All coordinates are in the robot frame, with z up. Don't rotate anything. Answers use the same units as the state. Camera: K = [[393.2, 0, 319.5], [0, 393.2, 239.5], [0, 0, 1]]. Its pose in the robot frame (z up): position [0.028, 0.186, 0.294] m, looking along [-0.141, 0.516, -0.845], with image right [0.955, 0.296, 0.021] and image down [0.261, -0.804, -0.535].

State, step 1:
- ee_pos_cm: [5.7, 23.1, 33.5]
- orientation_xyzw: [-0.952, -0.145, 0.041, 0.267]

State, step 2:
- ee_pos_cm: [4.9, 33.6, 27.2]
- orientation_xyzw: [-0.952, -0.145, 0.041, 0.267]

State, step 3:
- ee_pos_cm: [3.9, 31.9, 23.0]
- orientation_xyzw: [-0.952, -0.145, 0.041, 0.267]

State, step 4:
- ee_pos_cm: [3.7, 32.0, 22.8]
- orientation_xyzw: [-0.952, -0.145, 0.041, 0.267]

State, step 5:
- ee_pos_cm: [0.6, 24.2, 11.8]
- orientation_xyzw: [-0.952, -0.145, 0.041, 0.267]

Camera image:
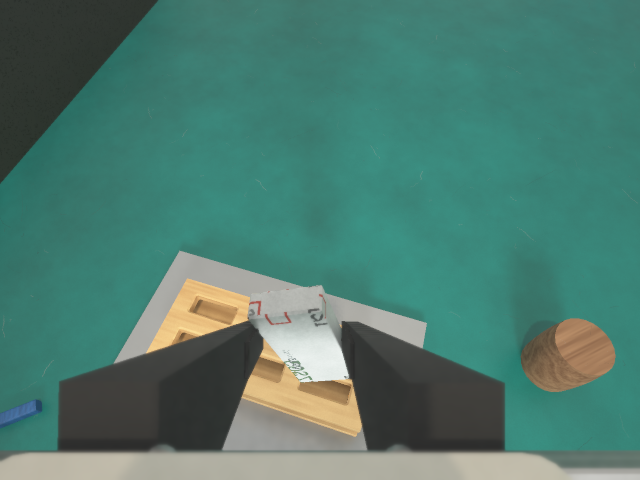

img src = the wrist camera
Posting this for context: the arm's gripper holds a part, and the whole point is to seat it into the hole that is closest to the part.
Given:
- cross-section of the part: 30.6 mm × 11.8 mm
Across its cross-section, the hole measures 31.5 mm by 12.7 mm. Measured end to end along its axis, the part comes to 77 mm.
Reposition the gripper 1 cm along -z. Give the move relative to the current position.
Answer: [0.0, 0.0, -1.0]
